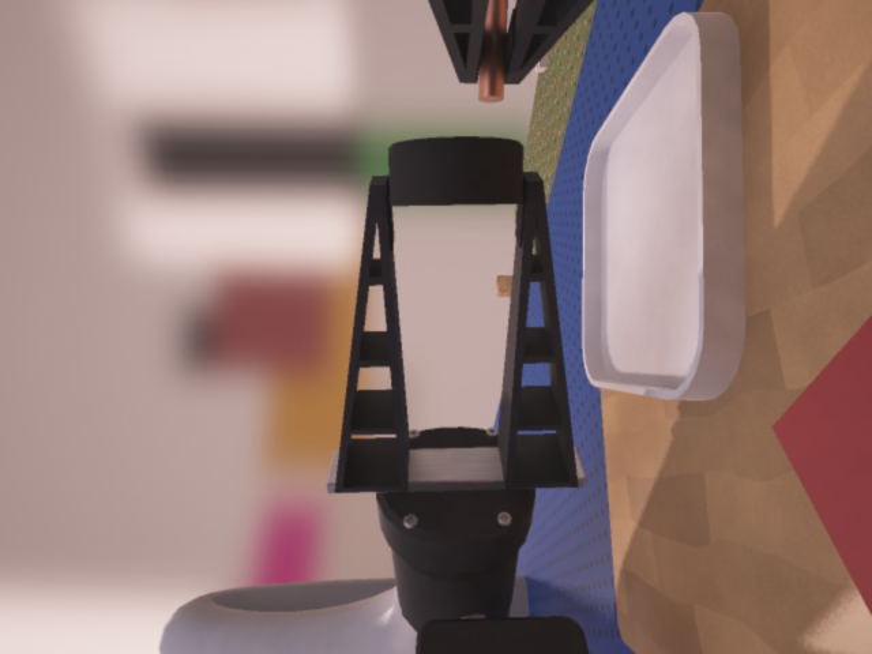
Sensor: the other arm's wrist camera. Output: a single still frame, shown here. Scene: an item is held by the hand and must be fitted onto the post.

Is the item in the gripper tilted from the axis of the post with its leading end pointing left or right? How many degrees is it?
2° left
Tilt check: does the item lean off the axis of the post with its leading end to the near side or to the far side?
near side
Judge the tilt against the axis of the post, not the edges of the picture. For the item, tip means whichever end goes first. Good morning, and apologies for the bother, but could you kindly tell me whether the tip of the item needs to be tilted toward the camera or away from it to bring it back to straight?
Away
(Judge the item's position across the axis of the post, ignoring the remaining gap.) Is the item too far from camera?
No
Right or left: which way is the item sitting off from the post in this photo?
left
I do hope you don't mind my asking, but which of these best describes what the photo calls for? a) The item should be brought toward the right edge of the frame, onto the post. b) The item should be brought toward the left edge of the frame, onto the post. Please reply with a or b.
a
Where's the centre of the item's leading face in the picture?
(455, 145)
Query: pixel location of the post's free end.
(491, 99)
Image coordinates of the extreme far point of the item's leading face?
(457, 152)
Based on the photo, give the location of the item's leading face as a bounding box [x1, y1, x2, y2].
[387, 135, 523, 152]
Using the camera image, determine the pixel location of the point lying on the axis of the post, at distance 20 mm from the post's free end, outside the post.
(487, 180)
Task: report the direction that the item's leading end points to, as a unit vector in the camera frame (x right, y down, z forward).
[-0.01, -0.97, -0.25]
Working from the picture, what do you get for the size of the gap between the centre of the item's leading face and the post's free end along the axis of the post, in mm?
11.6
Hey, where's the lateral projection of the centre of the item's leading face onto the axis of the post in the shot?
(489, 147)
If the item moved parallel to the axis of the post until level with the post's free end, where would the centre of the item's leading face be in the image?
(456, 96)
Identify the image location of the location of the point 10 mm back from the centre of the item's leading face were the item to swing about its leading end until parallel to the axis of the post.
(454, 185)
